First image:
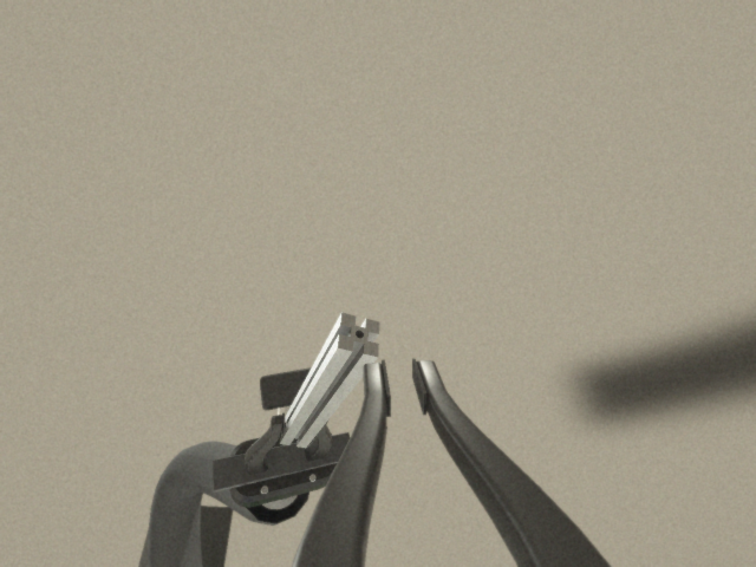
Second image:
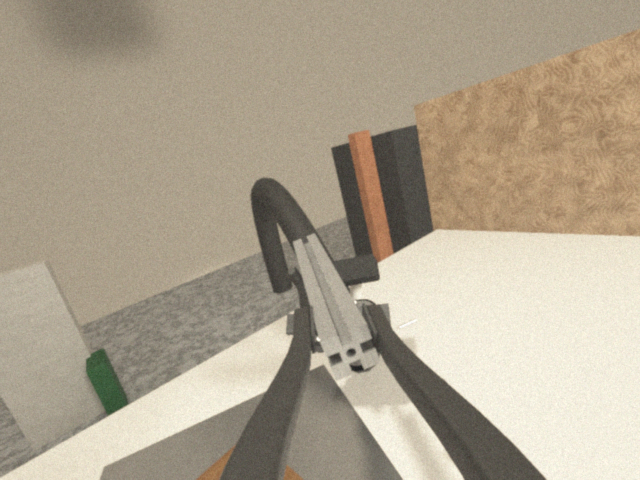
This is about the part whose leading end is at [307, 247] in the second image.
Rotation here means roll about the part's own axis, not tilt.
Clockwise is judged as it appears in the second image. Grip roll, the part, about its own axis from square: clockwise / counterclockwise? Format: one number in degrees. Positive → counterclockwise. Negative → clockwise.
19
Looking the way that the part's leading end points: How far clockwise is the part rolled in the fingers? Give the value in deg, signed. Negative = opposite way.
-19
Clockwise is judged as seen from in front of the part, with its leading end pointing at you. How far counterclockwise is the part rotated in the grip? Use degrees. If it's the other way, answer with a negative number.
-19
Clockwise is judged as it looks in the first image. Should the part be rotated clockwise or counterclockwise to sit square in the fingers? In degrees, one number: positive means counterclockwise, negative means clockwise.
19
